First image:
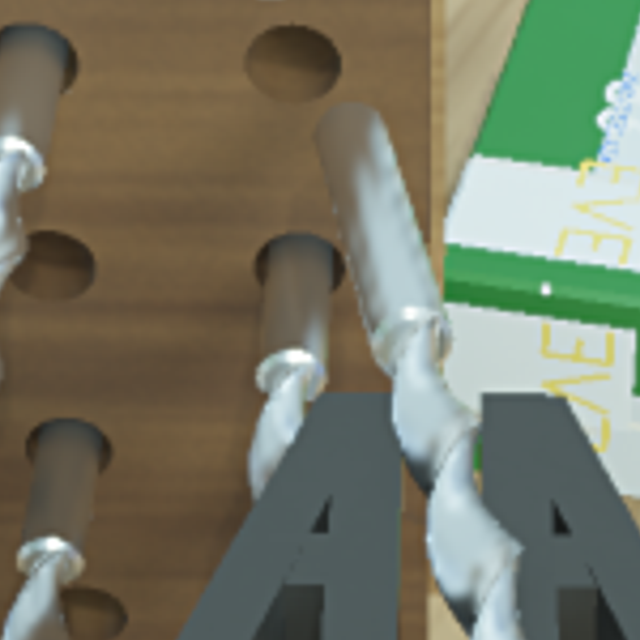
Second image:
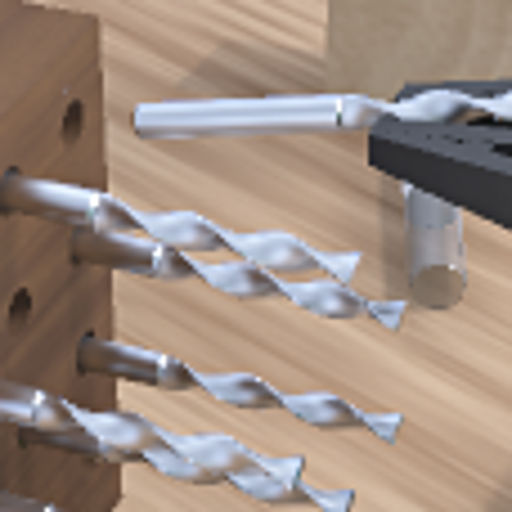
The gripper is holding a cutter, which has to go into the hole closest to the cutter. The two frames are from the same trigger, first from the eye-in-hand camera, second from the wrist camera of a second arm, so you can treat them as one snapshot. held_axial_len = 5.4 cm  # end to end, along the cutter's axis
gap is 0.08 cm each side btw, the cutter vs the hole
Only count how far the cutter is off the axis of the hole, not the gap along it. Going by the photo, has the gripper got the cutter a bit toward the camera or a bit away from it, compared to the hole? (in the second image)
A bit away from the camera, 3.1 mm.
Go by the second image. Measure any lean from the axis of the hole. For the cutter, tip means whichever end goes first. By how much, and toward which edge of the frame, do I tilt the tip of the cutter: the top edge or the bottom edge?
13° toward the top edge
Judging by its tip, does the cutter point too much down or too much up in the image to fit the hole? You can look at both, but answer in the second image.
down
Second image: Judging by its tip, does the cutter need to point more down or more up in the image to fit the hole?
up
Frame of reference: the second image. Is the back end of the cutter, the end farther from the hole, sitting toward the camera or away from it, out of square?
Away from it
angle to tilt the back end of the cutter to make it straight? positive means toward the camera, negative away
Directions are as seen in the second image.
+3°
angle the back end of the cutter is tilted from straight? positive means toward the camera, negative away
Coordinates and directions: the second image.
-3°
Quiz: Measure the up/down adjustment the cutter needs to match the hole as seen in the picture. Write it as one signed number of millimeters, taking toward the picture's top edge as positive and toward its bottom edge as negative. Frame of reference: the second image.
-1.8 mm
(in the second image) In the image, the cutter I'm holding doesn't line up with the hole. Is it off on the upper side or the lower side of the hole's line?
upper
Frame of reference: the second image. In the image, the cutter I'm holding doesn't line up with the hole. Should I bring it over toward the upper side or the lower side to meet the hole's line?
lower
